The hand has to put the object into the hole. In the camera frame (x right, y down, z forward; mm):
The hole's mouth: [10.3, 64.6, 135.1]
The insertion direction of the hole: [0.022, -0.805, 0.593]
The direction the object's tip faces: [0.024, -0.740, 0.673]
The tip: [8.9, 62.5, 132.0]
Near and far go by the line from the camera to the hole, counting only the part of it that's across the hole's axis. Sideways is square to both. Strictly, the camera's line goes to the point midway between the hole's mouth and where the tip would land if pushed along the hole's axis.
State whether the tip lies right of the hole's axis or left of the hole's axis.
left
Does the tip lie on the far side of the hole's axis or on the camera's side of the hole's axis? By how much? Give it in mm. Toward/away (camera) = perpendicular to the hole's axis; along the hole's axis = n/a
camera's side, 3.8 mm
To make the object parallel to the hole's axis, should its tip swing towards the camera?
yes
